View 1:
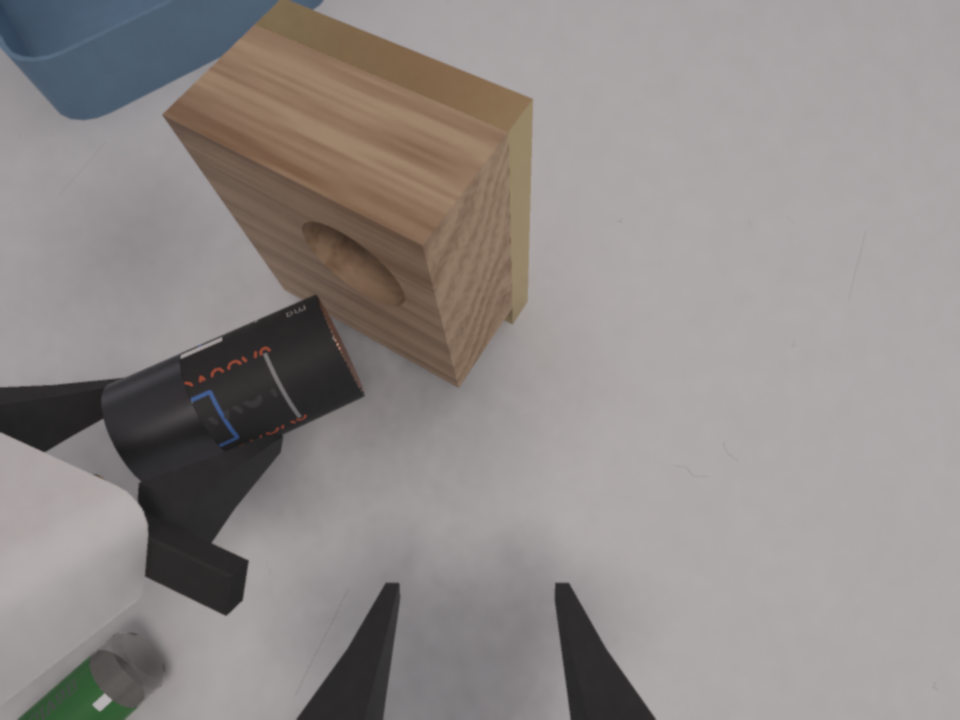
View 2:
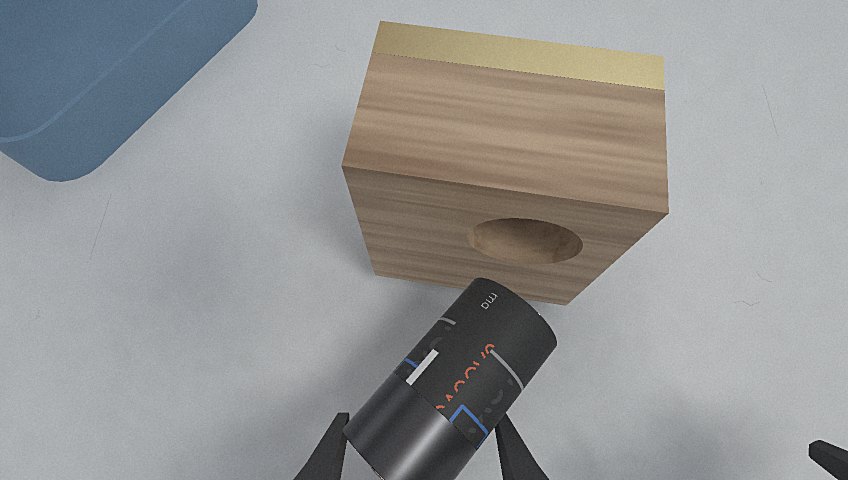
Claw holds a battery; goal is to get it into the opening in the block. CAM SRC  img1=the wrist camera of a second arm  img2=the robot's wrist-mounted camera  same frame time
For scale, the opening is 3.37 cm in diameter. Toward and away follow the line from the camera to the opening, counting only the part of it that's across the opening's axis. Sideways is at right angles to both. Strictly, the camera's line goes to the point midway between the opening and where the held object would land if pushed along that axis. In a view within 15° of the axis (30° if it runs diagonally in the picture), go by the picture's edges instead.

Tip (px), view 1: (341, 345)
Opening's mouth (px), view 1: (353, 266)
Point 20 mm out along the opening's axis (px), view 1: (308, 322)
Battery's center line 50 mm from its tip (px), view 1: (176, 420)
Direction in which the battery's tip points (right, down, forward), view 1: [0.90, -0.42, 0.14]
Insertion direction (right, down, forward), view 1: [0.52, -0.79, 0.31]
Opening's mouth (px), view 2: (523, 243)
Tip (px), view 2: (513, 312)
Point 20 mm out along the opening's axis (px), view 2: (517, 308)
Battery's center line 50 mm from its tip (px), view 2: (409, 439)
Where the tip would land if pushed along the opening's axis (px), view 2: (518, 265)
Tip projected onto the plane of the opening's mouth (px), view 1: (374, 302)
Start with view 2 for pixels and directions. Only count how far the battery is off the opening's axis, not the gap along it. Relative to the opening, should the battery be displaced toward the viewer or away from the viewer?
Toward the viewer
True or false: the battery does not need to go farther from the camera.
True
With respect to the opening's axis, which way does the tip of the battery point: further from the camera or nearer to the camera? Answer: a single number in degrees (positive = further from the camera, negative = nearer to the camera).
6
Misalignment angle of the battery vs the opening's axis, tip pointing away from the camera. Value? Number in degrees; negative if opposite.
6
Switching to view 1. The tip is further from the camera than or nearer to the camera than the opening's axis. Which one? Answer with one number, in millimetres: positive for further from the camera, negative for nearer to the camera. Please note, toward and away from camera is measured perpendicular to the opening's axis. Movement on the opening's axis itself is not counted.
15.4
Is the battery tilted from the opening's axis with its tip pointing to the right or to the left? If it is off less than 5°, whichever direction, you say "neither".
Right
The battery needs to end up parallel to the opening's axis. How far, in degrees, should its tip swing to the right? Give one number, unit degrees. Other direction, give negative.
-28
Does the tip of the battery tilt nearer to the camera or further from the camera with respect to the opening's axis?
Nearer
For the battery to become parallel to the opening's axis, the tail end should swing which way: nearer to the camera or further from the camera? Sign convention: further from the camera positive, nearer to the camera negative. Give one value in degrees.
-16
